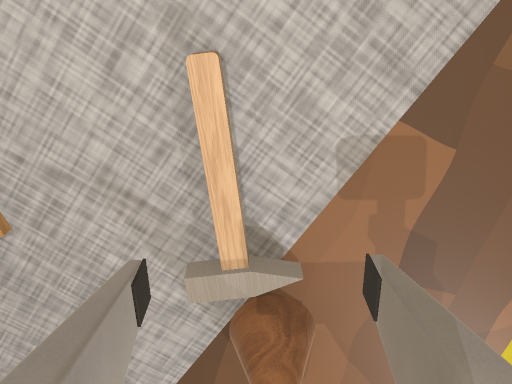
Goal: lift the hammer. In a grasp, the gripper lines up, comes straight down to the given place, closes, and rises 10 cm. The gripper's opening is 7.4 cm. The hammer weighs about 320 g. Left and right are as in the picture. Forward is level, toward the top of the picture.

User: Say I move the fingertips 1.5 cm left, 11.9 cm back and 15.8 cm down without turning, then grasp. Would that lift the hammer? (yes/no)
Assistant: no
